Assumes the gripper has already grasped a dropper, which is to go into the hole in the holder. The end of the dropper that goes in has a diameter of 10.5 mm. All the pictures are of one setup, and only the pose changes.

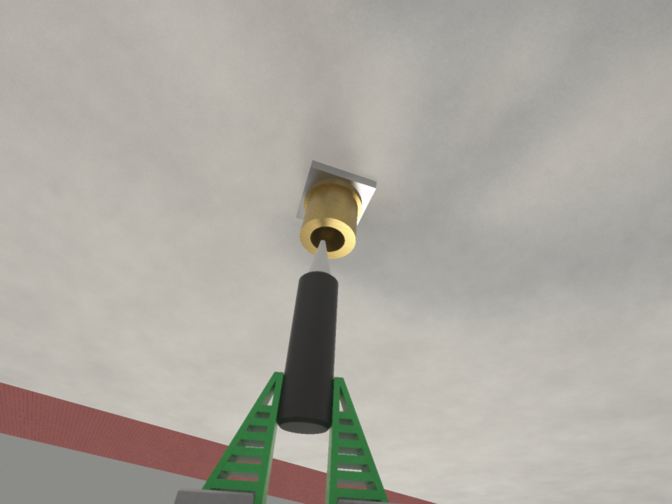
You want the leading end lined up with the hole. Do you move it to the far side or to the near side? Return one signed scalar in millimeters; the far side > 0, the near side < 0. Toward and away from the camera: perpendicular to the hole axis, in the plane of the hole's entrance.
3.0
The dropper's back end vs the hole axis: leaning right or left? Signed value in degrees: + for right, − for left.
3
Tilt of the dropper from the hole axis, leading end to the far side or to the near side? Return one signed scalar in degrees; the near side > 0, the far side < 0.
1
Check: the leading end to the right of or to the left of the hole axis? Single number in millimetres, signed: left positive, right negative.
1.9

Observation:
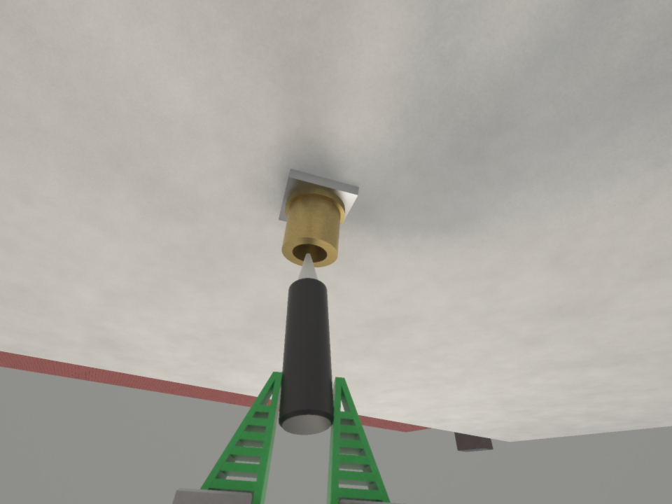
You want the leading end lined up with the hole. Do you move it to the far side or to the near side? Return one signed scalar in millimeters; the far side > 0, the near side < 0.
-0.6
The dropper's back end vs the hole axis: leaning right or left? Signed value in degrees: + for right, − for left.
4
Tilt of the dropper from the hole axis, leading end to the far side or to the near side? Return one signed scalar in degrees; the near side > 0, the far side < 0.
-19
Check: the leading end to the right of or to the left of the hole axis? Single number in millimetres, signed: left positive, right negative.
0.6

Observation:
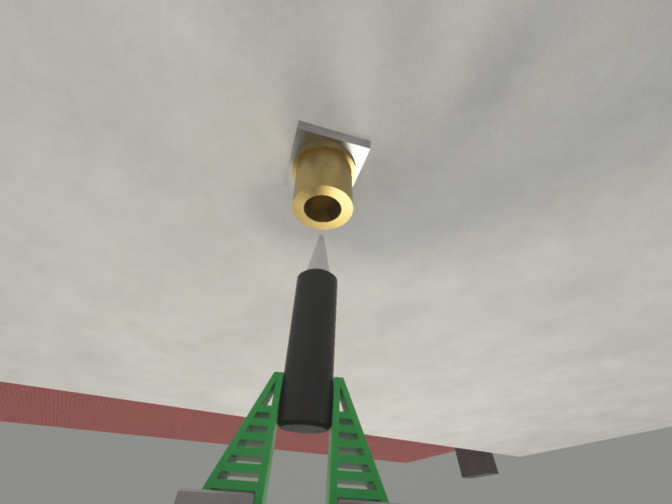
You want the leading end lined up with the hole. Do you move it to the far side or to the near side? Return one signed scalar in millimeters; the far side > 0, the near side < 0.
-8.8
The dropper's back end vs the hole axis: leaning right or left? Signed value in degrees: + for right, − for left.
-2
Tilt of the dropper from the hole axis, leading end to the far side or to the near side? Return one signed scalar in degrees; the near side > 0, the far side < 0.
-2
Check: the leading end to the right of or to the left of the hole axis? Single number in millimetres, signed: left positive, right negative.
0.0

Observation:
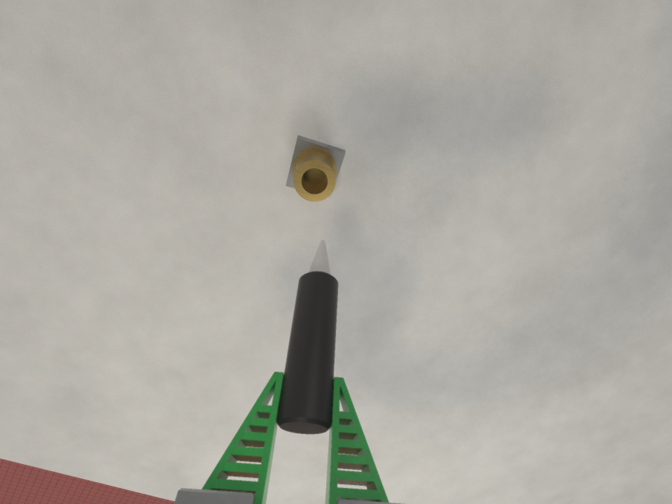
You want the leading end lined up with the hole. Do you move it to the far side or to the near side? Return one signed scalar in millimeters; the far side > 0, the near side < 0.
-7.4
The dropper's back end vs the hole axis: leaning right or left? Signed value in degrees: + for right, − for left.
-5
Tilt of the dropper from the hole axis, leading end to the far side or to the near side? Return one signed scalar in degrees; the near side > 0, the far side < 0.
18
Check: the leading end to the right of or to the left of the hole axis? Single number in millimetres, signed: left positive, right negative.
-3.8

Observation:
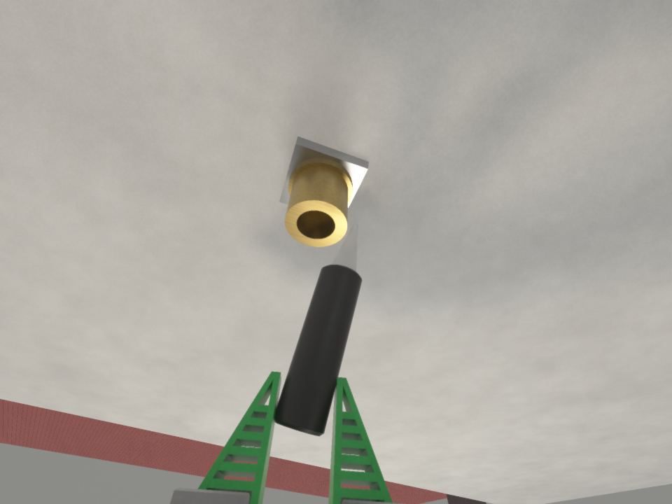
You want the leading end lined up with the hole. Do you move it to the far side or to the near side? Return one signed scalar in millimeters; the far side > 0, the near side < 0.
3.6
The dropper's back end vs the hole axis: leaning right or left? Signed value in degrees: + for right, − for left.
-12
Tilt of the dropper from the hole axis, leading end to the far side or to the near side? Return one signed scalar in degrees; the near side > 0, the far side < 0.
14
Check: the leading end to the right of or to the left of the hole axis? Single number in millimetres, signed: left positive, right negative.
-16.0

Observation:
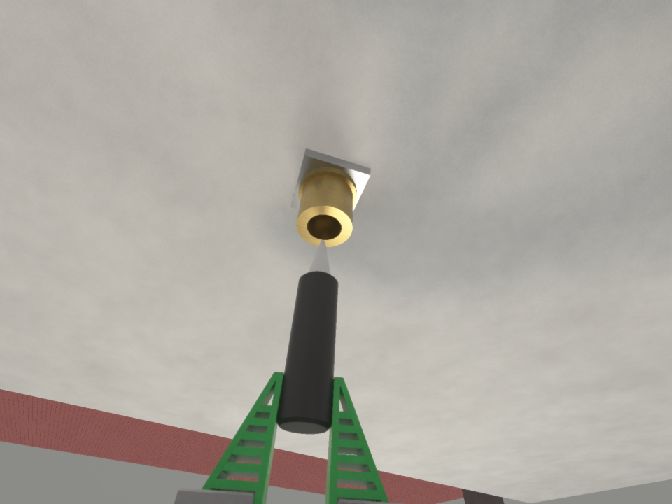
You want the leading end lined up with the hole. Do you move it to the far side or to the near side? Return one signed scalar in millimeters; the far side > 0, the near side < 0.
0.0
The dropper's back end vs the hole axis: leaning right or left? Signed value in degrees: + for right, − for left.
0
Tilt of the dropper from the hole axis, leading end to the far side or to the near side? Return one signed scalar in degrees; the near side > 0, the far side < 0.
0
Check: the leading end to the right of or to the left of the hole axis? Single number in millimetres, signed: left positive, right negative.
0.0

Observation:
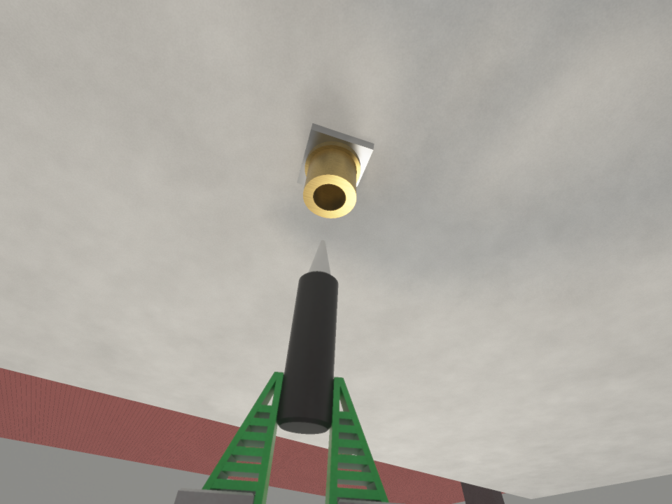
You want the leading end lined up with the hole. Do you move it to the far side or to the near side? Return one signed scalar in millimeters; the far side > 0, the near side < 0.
-4.8
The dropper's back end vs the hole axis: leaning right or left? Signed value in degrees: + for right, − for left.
1
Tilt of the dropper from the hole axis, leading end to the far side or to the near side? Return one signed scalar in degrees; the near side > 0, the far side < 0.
0
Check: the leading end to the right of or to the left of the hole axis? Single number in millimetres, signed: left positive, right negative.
0.7

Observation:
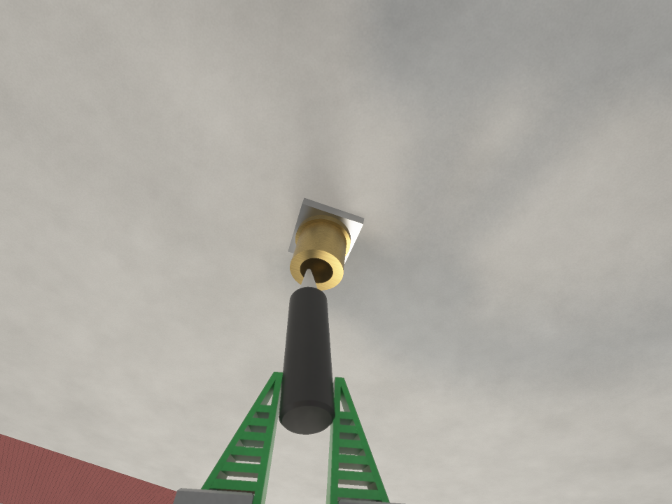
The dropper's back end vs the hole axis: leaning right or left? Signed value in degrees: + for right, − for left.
8
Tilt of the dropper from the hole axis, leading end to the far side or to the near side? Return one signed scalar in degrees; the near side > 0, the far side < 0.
-9
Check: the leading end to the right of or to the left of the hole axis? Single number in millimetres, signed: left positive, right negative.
3.6
